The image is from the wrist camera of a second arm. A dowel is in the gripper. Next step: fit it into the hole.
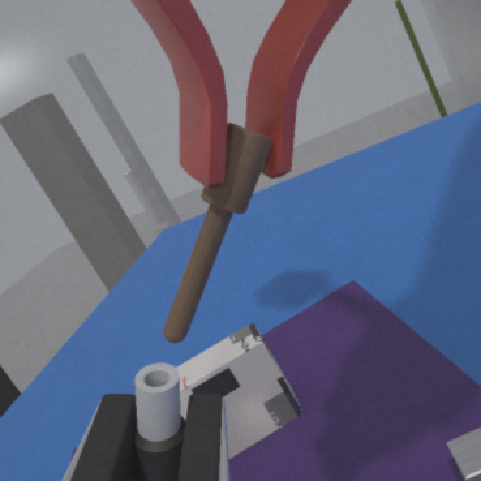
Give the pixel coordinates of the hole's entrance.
(157, 377)

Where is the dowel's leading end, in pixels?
(171, 341)

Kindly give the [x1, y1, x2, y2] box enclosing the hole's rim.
[144, 368, 170, 386]

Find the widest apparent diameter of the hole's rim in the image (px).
26 px

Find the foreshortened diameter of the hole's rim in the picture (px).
17 px

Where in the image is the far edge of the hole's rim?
(157, 368)

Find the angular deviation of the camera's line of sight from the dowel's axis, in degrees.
64 deg

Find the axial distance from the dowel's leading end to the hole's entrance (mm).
8.1 mm

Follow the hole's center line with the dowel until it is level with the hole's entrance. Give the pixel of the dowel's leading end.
(172, 370)

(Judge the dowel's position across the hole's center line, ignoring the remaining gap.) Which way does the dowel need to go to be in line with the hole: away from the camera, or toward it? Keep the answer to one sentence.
It needs to go toward the camera.

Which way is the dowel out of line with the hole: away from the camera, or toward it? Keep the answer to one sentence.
It is out of line away from the camera.

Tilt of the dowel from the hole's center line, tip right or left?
left

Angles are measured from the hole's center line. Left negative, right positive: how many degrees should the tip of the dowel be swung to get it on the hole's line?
21°

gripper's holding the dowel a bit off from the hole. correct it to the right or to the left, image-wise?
to the left

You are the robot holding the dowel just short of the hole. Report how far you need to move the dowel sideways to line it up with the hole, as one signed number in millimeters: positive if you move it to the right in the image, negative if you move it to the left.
-3.5 mm

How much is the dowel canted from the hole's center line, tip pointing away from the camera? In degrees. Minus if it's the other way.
-7

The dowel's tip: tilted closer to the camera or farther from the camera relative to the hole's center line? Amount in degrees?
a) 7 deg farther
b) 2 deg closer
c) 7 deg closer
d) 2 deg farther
c
